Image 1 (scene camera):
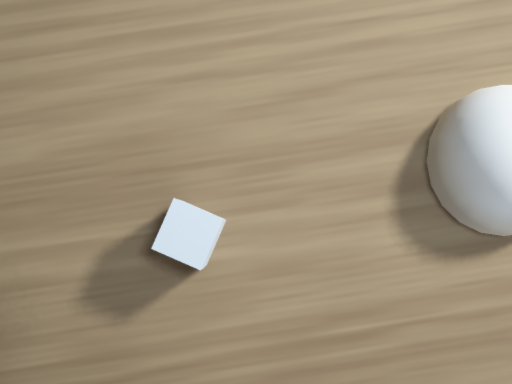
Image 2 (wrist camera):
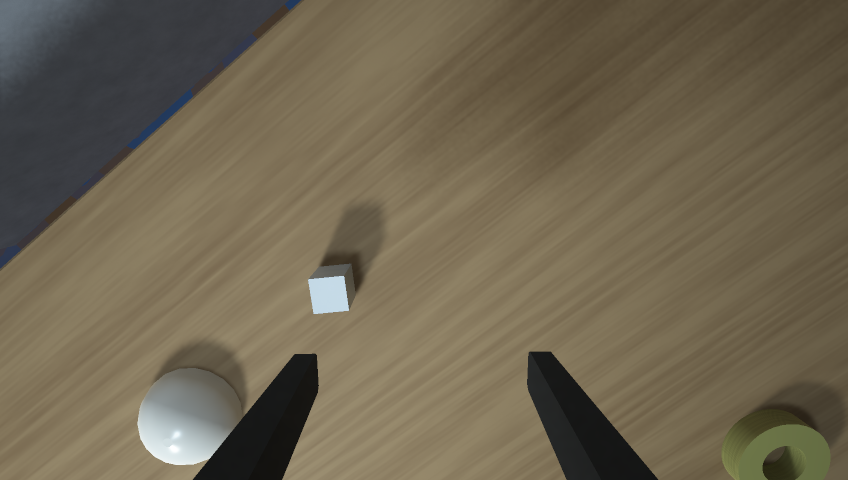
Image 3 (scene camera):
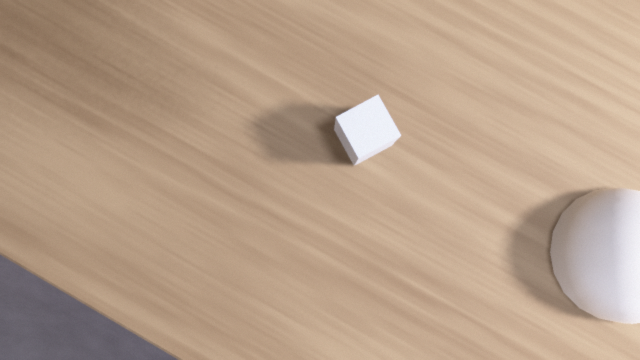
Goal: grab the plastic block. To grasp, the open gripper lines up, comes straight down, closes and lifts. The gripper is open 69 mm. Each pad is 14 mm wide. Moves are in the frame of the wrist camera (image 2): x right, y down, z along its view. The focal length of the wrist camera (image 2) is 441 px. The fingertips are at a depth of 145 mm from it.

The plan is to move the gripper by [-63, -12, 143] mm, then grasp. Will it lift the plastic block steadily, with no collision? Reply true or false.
true

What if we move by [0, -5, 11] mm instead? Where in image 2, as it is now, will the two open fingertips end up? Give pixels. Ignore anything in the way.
[325, 348] and [520, 346]

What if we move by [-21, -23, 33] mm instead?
[286, 289] and [457, 287]

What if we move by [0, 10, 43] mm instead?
[342, 364] and [504, 362]

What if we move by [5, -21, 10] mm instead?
[339, 302] and [535, 301]
